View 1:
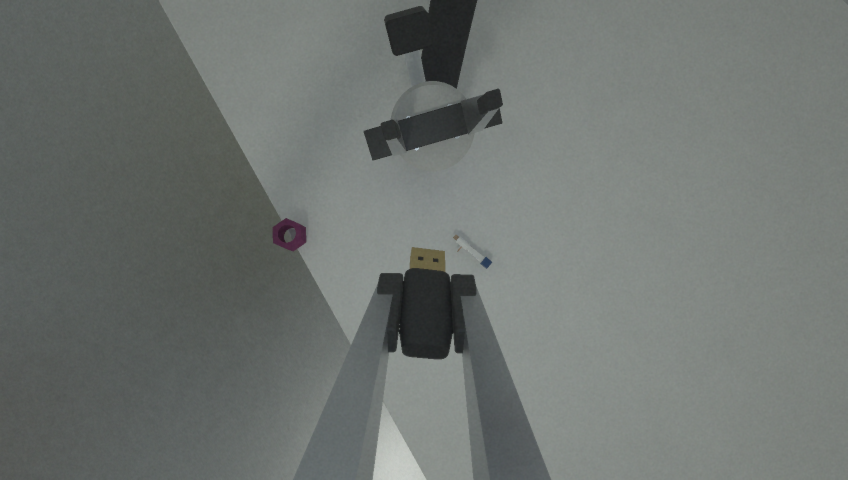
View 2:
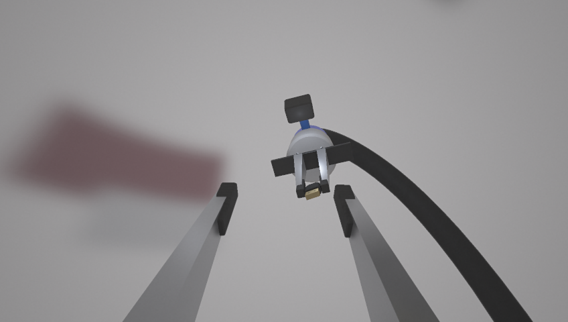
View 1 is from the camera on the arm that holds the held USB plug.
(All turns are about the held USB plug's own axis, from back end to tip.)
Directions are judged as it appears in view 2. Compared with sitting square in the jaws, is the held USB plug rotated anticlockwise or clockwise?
Anticlockwise

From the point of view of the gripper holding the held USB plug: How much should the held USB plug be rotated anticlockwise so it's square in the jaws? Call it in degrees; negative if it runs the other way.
8

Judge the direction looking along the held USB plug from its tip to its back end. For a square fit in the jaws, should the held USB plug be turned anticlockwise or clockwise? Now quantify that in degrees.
Clockwise, 8°
